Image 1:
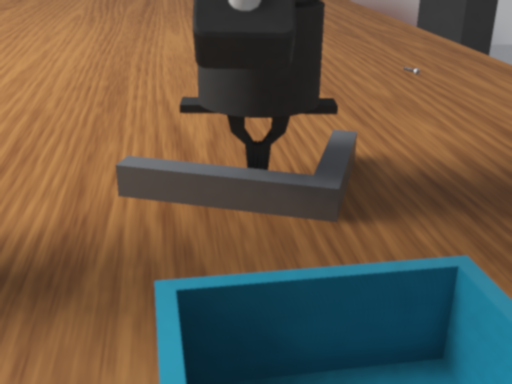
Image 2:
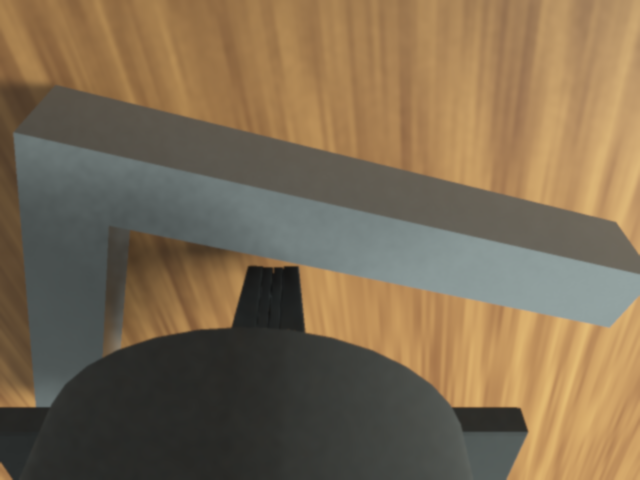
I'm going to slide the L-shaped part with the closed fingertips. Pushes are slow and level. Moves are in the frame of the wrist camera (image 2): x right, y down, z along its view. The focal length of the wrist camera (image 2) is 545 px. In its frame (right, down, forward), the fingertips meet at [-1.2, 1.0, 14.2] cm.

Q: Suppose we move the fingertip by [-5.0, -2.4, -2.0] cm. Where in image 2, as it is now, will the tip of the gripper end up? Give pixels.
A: [42, 179]

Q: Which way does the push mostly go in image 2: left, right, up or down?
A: left

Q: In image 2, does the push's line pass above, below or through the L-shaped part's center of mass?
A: Through it

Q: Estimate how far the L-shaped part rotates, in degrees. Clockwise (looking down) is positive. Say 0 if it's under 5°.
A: 0
